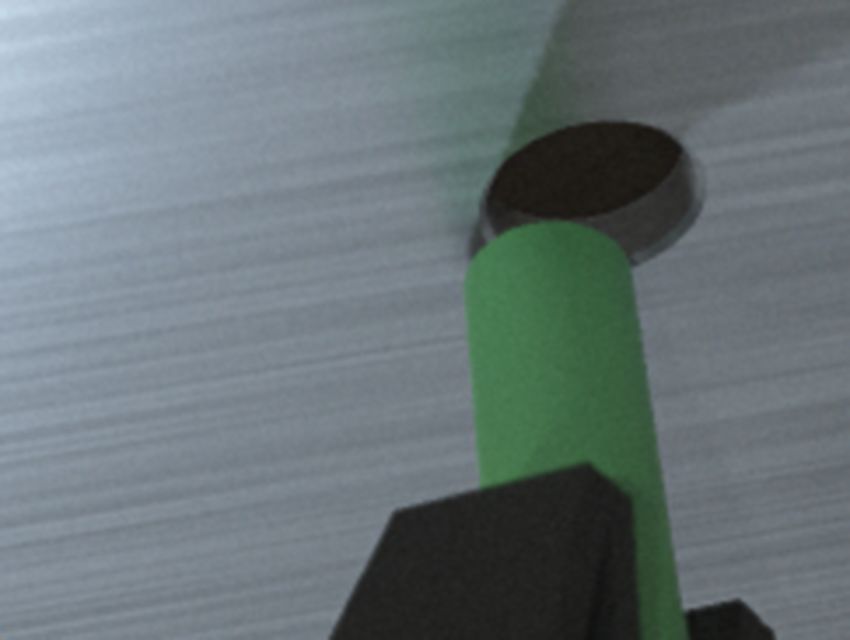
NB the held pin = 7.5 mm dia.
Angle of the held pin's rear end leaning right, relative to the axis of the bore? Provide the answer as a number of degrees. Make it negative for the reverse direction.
-3
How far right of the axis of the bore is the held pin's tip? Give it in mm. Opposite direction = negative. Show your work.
Tip at [548, 285], bore at [593, 202]
Gap along the axis ≈ 1.6 mm
Pushed straight in, it lands at [543, 257]
Its miss has a component of 61.0 px left
Scale that way ≈ 22.55 px/mm
Offset = 61.0 / 22.55 = 2.7 mm
Answer: -2.7
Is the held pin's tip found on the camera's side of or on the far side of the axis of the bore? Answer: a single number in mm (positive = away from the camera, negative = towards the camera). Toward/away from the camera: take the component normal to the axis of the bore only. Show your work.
Tip at [548, 285], bore at [593, 202]
Gap along the axis ≈ 1.6 mm
Pushed straight in, it lands at [543, 257]
Its miss has a component of 43.9 px away from the camera
Scale that way ≈ 14.76 px/mm
Offset = 43.9 / 14.76 = 3.0 mm
Answer: 3.0
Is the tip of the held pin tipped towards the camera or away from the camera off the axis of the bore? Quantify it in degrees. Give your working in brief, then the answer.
If it were straight, the held pin would be seen about 50° from end-on
It's seen about 43° from end-on
Its rear end leans 50 - 43 = 7° towards the camera, so its tip points away from the camera
Answer: 7 deg away
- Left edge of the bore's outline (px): [488, 224]
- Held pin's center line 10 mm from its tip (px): [567, 448]
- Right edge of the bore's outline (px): [698, 180]
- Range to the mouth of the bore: 11.5 cm
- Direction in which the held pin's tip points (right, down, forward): [-0.12, -0.68, 0.72]
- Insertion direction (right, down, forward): [-0.19, -0.75, 0.63]
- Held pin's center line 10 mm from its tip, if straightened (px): [584, 464]
